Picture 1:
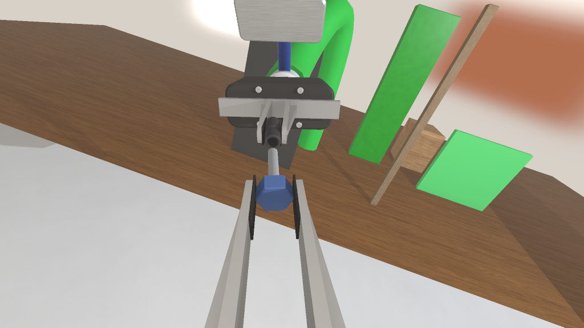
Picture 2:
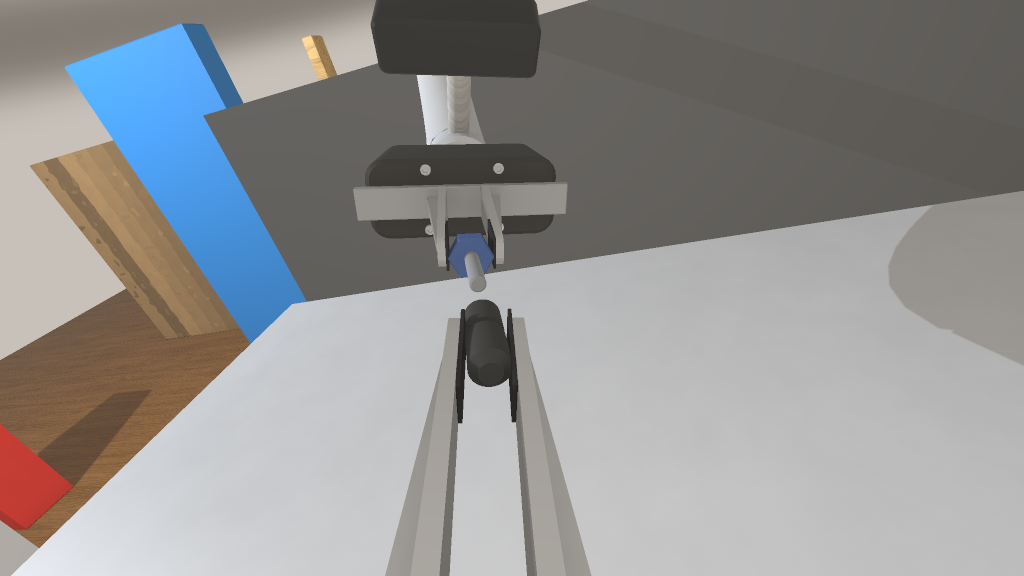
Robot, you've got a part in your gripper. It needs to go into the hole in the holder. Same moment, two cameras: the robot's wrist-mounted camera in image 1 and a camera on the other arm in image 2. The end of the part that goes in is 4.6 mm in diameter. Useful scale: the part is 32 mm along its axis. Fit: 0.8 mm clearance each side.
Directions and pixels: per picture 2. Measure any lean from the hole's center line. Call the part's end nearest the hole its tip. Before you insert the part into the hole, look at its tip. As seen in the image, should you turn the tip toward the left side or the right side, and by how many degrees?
The left side, 2 degrees

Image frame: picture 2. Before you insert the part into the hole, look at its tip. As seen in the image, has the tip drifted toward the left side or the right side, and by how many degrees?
The right side, 2 degrees

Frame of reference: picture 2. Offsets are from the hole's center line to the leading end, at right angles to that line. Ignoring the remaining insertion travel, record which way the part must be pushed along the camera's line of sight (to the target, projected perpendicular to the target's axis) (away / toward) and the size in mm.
Away, 2.6 mm

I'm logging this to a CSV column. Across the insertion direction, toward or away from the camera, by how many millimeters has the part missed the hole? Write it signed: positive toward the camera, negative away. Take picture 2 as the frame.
2.6

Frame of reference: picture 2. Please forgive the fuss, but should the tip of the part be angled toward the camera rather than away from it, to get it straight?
No
